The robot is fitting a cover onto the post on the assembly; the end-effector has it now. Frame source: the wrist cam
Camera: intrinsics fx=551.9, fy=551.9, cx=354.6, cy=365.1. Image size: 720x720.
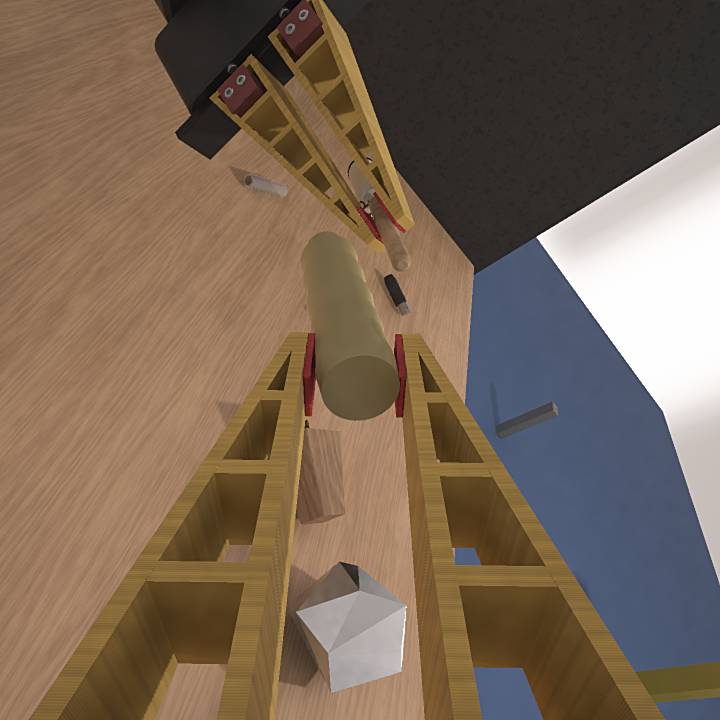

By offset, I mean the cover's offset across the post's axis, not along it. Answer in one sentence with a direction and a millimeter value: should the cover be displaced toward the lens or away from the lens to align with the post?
It should be displaced 19.4 mm away from the lens.

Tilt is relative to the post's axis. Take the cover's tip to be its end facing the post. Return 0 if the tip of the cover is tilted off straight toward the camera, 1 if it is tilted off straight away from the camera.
1

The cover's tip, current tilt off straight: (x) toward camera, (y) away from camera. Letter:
y

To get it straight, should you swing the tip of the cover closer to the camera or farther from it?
closer

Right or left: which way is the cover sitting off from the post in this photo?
left
